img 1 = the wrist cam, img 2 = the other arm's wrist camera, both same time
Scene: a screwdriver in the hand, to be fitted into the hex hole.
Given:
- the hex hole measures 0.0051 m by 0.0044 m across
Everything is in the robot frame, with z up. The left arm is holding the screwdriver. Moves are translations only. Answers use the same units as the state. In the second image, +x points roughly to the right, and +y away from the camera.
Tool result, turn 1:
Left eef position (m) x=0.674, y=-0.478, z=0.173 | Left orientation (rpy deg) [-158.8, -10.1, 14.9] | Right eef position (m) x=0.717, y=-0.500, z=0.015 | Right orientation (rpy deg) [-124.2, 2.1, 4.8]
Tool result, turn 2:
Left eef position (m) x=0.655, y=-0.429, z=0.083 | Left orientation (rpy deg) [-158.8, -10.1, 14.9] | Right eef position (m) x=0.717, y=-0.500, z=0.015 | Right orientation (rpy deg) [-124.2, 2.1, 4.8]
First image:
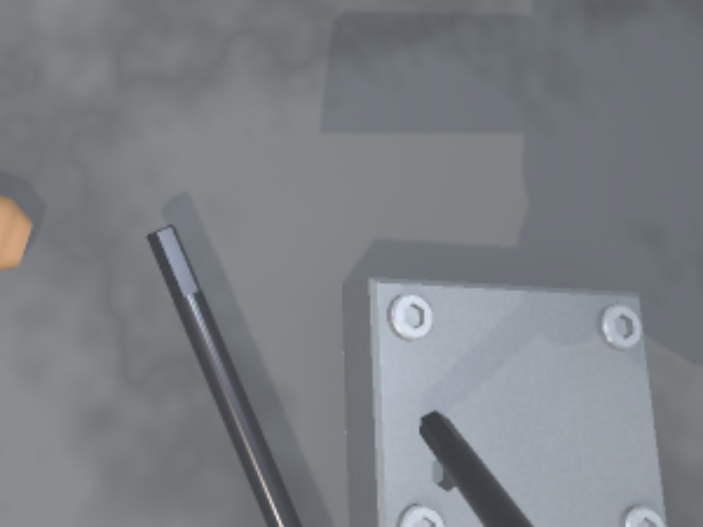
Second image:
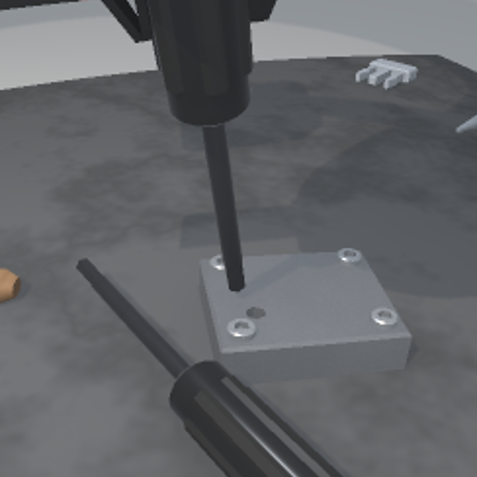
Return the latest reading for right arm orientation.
[-124.2, 2.1, 4.8]

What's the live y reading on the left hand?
-0.429

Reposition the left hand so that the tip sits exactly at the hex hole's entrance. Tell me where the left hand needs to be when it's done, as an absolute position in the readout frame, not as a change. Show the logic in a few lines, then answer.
Now at x=0.655, y=-0.429, z=0.083
Move by x=0.005, y=-0.005, z=-0.004
x: 0.655 + 0.005 = 0.660
y: -0.429 - 0.005 = -0.434
z: 0.083 - 0.004 = 0.079
Final answer: x=0.660, y=-0.434, z=0.079

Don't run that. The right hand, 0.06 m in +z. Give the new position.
x=0.717, y=-0.500, z=0.075
